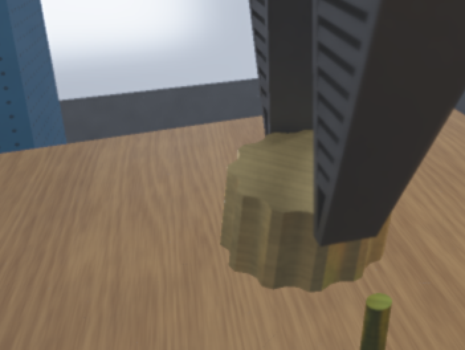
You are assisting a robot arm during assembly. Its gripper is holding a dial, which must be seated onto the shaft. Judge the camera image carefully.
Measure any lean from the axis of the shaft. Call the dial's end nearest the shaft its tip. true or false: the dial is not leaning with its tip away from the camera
false
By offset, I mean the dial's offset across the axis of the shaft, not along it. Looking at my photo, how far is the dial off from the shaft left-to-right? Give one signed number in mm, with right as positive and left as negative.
-16.9 mm
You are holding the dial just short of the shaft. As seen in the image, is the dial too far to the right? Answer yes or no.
No
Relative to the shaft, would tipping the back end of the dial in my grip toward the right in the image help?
No
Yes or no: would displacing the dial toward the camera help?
Yes
